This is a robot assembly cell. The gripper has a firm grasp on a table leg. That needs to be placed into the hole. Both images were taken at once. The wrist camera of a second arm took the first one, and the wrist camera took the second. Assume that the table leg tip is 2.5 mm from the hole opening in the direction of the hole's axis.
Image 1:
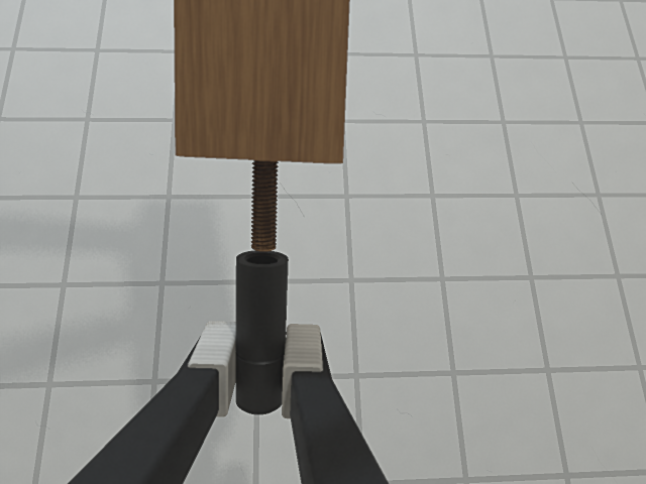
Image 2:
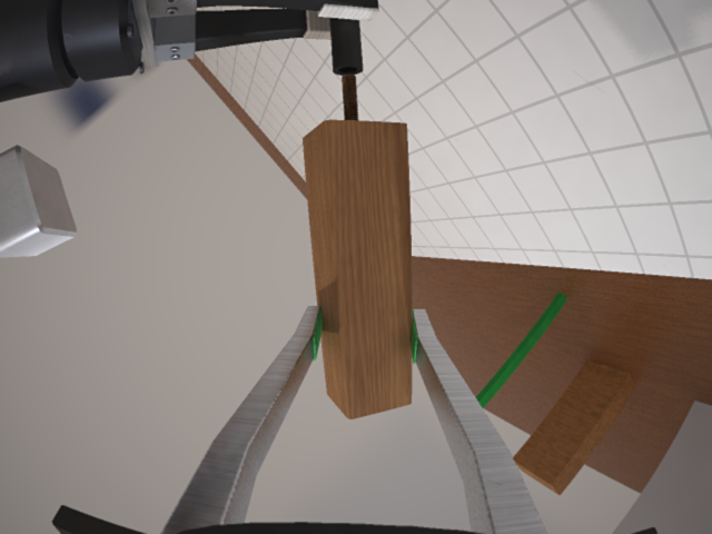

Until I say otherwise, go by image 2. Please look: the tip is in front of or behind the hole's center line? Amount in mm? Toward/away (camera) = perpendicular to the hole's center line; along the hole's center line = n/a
0 mm

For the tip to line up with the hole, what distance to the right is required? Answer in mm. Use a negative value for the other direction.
0

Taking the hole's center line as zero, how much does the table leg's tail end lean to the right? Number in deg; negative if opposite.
0

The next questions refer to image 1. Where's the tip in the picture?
[263, 248]

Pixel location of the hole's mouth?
[262, 258]

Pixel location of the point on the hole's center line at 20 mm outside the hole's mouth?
[263, 173]

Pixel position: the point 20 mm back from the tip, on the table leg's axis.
[265, 162]

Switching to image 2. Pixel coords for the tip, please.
[348, 76]

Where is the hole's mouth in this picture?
[348, 70]

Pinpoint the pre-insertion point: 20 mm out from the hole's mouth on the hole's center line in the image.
[351, 117]

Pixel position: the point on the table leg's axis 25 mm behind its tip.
[352, 136]

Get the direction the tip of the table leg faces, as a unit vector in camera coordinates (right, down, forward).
[-0.06, -0.99, -0.11]

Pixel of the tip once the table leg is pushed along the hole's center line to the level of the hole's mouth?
[348, 70]

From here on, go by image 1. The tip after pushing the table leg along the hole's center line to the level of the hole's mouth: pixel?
[263, 258]

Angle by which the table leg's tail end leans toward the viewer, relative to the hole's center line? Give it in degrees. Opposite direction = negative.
0
